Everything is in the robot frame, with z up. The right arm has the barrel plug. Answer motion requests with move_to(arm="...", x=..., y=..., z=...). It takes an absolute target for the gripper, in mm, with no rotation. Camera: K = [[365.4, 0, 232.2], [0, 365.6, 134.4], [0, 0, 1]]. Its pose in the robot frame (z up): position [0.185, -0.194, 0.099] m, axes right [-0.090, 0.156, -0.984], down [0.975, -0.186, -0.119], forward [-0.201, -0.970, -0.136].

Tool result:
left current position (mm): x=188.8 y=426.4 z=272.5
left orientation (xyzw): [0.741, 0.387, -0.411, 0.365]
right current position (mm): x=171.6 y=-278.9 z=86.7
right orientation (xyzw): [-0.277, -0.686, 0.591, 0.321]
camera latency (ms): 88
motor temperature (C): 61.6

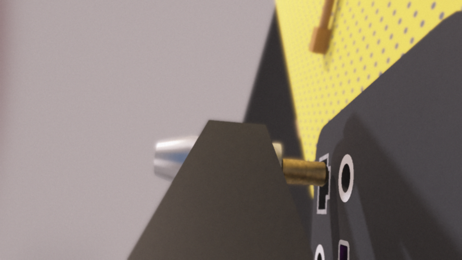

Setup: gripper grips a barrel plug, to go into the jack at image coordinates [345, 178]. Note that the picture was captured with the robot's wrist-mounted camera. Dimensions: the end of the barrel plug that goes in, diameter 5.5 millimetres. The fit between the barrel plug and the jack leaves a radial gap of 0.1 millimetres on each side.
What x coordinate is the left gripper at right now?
188.8 mm

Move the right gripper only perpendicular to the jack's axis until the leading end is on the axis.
move_to(arm="right", x=173.2, y=-268.5, z=88.2)

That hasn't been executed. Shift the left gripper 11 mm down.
move_to(arm="left", x=188.8, y=426.4, z=261.5)
